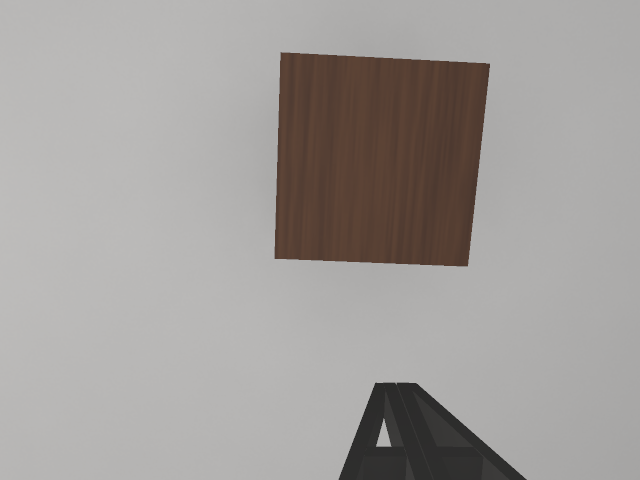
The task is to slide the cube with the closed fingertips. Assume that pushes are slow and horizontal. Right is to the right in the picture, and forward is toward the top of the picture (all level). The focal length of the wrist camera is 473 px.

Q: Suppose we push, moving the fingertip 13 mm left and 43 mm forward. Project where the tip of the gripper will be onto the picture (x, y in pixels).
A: (331, 189)

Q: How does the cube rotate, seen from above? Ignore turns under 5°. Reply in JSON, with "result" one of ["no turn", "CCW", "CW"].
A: {"result": "CW"}

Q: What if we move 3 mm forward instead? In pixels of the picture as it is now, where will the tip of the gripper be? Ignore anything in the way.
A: (395, 382)

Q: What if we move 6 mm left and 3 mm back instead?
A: (368, 407)
